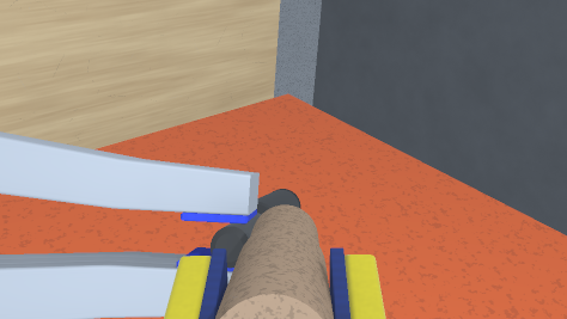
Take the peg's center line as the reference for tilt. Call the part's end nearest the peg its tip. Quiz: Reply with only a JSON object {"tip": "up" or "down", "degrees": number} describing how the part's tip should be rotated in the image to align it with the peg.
{"tip": "down", "degrees": 6}

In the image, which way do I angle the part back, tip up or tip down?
Tip down

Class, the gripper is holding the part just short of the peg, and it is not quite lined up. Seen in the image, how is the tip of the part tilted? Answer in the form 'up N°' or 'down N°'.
up 6°

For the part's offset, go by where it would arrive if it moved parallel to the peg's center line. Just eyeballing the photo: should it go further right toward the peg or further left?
It should go further left.

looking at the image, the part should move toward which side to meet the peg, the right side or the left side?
the left side

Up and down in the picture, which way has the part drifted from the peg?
Up

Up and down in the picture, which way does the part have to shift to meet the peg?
Down

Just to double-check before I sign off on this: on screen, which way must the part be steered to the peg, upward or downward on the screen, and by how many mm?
Downward, 2 mm

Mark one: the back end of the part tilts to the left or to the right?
right

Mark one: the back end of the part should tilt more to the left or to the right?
left

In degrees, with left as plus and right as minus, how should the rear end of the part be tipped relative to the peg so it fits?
+4°
